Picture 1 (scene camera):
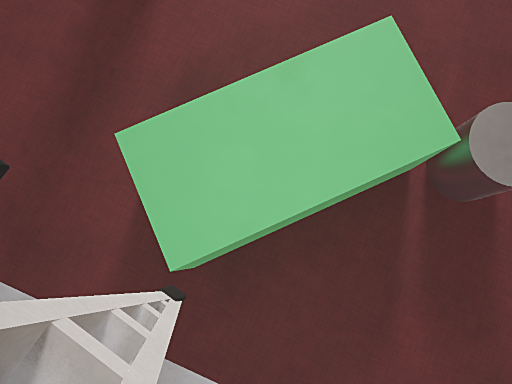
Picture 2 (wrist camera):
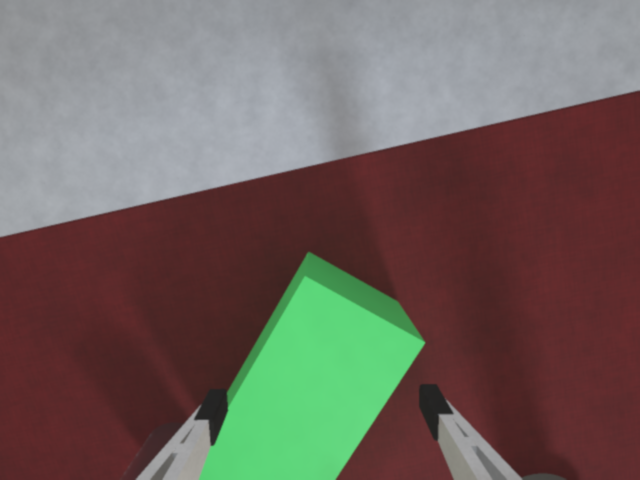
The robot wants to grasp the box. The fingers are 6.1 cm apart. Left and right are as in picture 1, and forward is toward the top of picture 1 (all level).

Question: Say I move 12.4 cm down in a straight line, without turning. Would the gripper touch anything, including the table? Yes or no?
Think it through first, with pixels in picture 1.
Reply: Path of the gripper's tip: (80, 235) to (173, 246)
Height above the table: 19.0 cm to 6.5 cm
Nothing is in the way.
Answer: No
